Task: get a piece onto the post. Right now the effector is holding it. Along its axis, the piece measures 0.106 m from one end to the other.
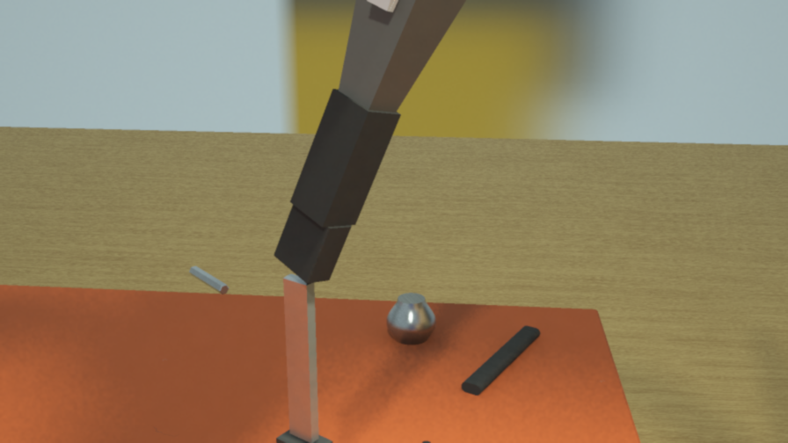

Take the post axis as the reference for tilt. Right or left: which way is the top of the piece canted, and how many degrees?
Right, 21 degrees
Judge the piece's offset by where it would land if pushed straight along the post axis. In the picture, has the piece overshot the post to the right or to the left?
It has overshot to the right.
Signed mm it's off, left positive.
-1 mm
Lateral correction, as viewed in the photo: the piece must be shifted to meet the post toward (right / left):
Left
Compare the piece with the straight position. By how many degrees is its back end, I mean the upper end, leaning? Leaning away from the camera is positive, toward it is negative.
-6°
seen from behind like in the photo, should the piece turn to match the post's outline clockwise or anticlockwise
anticlockwise
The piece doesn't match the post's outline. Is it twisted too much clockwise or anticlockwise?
clockwise
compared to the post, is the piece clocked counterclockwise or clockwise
clockwise
